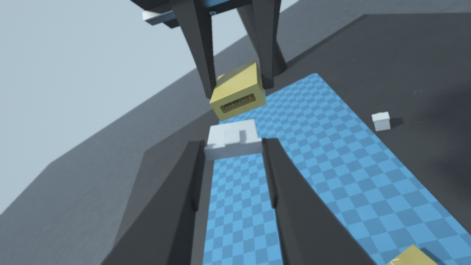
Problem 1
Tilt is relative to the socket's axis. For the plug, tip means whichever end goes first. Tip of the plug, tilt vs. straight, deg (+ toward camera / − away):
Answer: -8.0°
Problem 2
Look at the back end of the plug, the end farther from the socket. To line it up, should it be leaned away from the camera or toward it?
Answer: Away
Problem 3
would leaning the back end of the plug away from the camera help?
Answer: yes
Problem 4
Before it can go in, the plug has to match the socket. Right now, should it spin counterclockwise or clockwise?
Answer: counterclockwise
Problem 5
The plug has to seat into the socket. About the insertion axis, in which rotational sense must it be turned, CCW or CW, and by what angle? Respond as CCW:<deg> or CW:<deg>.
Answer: CCW:16.2
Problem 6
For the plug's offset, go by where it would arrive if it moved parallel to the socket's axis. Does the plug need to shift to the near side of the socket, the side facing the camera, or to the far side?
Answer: far
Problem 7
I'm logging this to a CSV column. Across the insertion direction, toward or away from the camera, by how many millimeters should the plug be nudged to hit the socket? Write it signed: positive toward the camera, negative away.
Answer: -2
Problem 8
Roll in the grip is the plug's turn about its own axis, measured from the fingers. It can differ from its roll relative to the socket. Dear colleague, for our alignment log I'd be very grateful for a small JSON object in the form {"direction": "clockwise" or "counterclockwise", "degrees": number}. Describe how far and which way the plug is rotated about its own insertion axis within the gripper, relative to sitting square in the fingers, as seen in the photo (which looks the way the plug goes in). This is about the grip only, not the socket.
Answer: {"direction": "counterclockwise", "degrees": 7.8}
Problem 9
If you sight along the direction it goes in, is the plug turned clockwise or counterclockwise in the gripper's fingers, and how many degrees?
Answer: Counterclockwise, 7.8 degrees
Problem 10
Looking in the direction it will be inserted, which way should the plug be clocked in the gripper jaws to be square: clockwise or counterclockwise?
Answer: Clockwise
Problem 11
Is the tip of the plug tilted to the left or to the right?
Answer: The tip is tilted to the left.
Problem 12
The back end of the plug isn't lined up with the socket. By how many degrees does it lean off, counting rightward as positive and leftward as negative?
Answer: +3.6°
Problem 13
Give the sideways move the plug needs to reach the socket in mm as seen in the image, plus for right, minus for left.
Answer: +1 mm
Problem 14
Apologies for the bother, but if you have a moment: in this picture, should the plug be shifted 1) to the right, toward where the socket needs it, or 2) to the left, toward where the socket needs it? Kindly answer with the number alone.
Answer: 1
